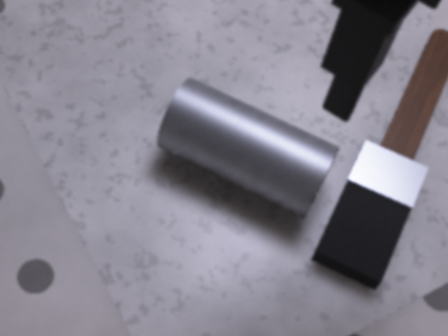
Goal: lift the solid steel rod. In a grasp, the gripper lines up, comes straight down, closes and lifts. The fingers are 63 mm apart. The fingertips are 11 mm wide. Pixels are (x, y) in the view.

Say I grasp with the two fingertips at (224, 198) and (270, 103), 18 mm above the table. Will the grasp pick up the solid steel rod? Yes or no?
Yes
